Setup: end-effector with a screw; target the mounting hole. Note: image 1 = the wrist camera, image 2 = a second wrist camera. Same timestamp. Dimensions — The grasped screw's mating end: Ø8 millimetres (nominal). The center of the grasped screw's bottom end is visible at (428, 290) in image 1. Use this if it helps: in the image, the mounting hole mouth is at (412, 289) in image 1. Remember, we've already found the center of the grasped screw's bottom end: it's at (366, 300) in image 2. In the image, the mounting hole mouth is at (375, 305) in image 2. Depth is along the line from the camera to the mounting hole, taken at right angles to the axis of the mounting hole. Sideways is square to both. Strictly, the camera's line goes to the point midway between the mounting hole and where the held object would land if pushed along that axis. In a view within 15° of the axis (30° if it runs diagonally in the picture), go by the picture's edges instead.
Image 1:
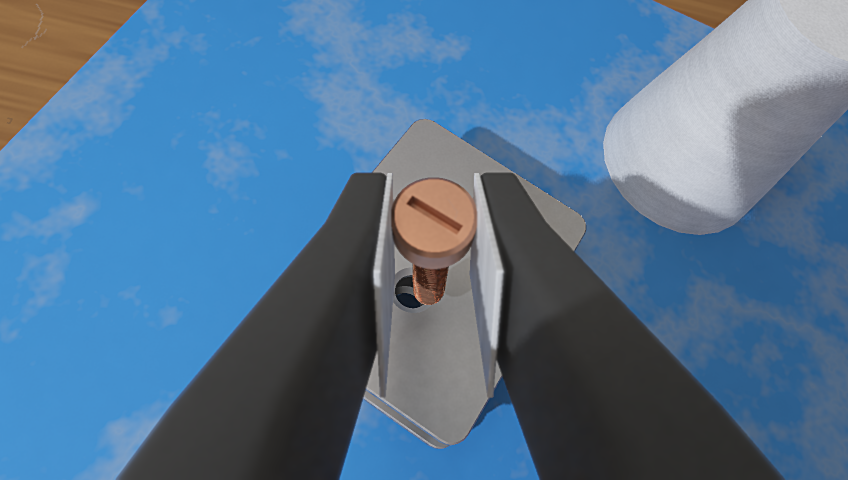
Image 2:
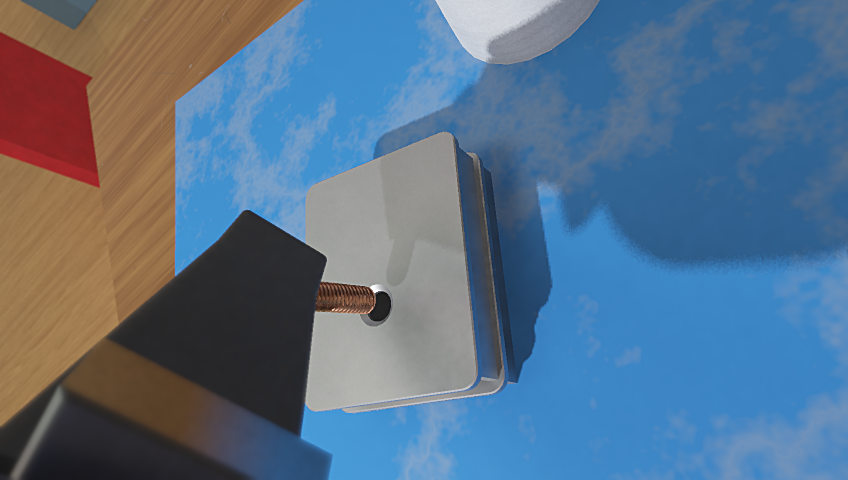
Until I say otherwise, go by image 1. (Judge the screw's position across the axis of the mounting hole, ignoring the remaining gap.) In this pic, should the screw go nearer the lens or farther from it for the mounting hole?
Farther
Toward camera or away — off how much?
2 mm toward the camera.
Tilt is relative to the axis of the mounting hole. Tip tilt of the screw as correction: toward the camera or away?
As correction, the tip should be tilted 6° toward the camera.
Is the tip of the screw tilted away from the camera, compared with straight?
Yes
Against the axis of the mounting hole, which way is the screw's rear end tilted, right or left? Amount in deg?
Left, 6 degrees
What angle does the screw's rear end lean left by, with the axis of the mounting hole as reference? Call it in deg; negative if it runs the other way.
+6
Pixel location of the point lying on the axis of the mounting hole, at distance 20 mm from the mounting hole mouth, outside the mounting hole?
(424, 262)
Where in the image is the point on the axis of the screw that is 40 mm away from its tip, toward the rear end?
(433, 230)
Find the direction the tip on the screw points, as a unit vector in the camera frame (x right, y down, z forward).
[-0.01, 0.35, 0.94]
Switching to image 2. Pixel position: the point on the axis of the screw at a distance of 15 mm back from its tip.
(326, 297)
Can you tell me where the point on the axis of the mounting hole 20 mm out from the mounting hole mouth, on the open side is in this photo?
(330, 291)
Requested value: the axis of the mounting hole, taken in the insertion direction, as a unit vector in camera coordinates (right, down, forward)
[0.55, 0.27, 0.79]
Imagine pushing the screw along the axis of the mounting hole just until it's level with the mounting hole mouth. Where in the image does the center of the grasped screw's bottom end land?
(386, 306)
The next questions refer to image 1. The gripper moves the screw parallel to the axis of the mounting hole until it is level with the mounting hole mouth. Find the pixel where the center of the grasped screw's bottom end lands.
(422, 301)
